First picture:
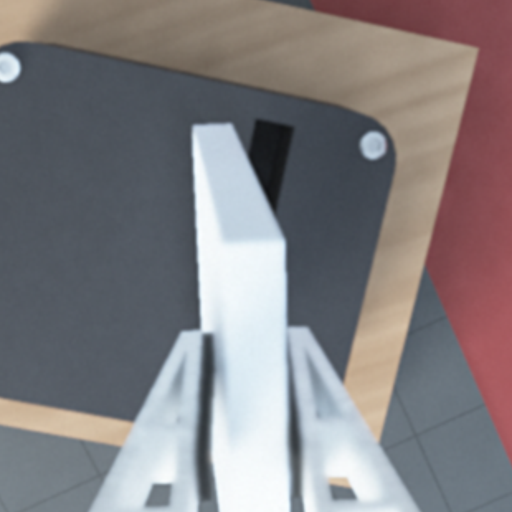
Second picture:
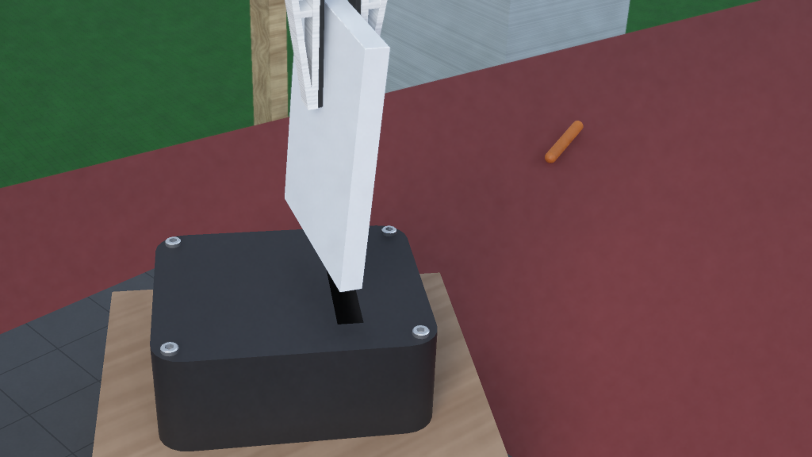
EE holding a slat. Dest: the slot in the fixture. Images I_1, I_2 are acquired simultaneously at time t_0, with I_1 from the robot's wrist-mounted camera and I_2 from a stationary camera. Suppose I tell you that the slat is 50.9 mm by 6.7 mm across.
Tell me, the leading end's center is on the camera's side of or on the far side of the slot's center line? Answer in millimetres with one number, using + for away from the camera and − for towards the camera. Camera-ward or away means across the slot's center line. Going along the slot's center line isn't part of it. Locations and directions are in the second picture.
-1.2
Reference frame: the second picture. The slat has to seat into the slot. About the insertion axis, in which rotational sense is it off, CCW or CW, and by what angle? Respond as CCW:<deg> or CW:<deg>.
CCW:14.0
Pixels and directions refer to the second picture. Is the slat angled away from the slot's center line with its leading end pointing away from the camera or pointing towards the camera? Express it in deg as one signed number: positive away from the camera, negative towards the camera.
+4.5
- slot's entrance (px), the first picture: [247, 253]
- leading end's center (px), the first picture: [217, 263]
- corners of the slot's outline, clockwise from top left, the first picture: [255, 118], [294, 126], [239, 380], [202, 373]
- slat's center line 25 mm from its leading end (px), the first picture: [227, 309]
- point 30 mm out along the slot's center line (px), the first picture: [254, 287]
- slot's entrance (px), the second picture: [340, 276]
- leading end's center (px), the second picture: [321, 241]
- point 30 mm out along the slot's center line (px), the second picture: [340, 190]
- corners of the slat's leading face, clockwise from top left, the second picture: [284, 198], [304, 196], [361, 289], [339, 292]
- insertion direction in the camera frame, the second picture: [-0.04, 0.87, 0.49]
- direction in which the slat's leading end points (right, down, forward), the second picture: [-0.12, 0.83, 0.55]
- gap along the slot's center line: 13.3 mm
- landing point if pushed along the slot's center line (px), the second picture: [321, 278]
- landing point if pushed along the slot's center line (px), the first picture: [216, 250]
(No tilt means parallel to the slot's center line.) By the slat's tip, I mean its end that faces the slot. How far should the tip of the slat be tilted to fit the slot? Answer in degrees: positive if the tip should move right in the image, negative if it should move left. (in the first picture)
+2.7°
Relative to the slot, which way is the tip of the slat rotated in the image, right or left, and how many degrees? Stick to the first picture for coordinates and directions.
Left, 2.7 degrees
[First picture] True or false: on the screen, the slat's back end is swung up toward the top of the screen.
False
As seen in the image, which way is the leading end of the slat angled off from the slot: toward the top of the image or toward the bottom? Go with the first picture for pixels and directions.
top
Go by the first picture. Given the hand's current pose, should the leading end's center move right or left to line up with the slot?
right
